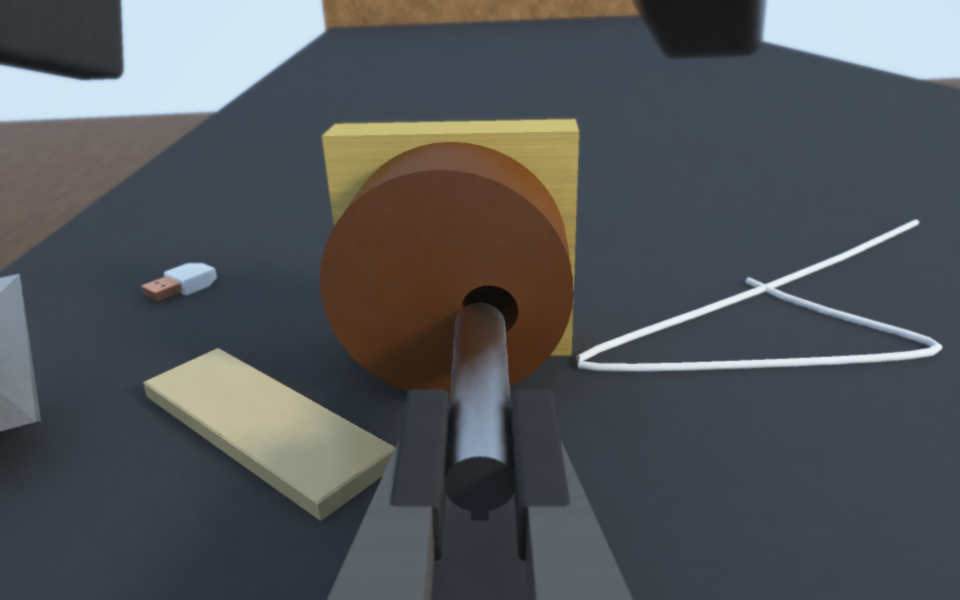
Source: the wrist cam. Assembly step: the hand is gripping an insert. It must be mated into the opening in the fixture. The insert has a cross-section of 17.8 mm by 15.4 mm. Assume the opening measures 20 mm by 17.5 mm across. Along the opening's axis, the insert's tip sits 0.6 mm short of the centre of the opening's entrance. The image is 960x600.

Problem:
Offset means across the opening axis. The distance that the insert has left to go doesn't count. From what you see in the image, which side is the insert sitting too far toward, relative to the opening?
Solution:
The left

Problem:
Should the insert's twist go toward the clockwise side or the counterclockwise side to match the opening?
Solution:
counterclockwise

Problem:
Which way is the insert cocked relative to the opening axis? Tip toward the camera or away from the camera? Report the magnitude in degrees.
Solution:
0°

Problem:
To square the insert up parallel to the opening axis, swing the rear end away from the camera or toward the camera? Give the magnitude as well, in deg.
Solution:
0°

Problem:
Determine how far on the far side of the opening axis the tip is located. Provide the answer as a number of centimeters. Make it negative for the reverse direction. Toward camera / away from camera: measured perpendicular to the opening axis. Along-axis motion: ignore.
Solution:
0.48

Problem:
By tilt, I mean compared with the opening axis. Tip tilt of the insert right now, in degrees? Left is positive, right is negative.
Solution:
+3°

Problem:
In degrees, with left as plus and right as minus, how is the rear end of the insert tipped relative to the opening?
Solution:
-3°

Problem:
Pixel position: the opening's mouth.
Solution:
(489, 311)

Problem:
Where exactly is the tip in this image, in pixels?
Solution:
(480, 325)

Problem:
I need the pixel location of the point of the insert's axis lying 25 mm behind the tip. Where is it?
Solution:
(480, 369)

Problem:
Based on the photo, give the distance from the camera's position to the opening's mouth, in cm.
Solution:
20.8 cm

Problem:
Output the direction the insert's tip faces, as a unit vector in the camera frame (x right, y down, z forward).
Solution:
[0.00, -0.45, 0.90]

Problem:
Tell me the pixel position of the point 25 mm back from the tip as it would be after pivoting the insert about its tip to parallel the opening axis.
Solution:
(474, 369)

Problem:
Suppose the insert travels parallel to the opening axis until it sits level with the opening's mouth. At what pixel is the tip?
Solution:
(480, 324)
